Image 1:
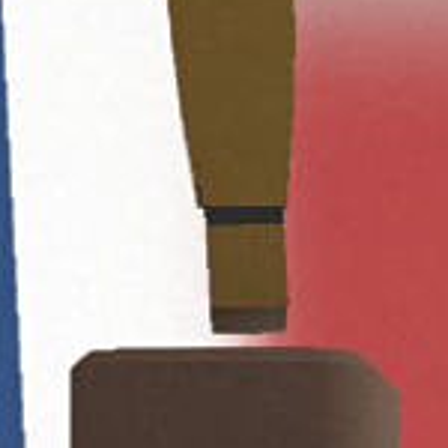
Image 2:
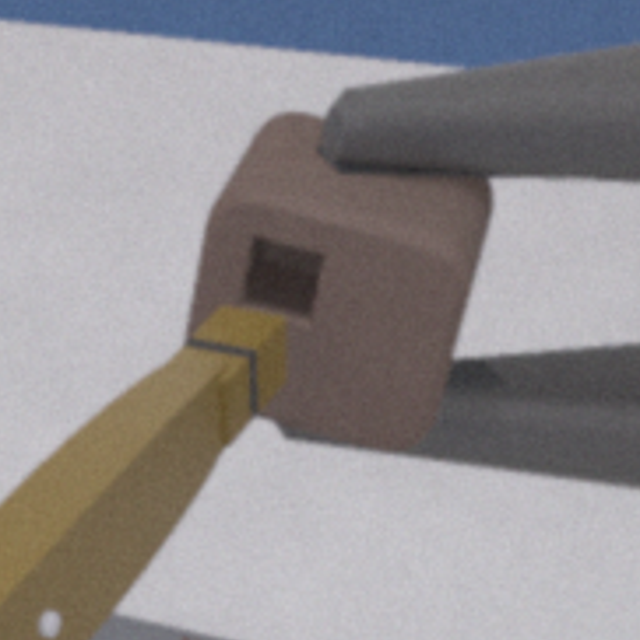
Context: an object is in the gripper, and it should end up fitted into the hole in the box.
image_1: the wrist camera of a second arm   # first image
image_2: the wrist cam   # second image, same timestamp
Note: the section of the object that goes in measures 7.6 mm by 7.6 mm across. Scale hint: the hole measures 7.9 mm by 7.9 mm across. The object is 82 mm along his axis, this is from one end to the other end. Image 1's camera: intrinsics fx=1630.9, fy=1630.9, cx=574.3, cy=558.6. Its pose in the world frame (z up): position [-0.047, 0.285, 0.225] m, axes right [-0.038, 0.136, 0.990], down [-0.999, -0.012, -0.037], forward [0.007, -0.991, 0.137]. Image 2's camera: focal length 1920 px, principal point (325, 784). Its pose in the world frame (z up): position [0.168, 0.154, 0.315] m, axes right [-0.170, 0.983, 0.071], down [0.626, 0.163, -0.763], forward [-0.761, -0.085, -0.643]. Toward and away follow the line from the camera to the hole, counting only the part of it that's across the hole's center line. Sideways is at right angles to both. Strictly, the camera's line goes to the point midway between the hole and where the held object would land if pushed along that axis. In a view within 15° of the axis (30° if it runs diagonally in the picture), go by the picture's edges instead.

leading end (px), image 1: (249, 321)
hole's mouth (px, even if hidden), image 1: (300, 374)
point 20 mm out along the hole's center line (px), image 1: (300, 171)
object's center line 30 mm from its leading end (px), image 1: (232, 45)
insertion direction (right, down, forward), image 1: [0.00, 1.00, -0.01]
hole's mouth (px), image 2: (281, 281)
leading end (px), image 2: (256, 341)
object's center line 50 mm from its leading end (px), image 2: (38, 580)
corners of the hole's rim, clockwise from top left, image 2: (253, 238), (323, 257), (308, 323), (240, 304)
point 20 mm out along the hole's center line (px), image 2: (245, 357)
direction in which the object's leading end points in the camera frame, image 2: [0.37, -0.60, 0.71]
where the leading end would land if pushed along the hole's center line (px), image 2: (265, 321)
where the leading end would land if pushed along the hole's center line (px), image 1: (249, 375)
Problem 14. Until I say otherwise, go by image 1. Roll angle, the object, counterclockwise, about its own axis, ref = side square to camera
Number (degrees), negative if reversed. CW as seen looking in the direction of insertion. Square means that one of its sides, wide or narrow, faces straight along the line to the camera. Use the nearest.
1
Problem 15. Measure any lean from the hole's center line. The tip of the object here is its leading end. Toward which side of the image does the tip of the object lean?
Right
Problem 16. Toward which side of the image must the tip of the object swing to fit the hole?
Left
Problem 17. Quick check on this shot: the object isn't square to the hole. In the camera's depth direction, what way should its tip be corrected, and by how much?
Away from the camera, 12°
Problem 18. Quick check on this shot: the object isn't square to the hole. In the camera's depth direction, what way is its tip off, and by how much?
Toward the camera, 12°
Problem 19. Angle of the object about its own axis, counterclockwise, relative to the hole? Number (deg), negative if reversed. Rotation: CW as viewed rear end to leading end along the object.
12
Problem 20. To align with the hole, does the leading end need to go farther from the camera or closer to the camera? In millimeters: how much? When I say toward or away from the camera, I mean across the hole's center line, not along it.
closer, 1.7 mm
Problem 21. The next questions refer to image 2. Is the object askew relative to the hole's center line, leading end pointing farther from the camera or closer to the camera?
closer
